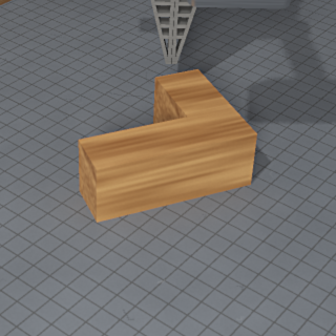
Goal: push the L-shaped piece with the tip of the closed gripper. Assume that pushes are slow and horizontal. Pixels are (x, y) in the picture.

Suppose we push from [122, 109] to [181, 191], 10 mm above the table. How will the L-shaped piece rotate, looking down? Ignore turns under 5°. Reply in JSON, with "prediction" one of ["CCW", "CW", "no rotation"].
{"prediction": "CCW"}
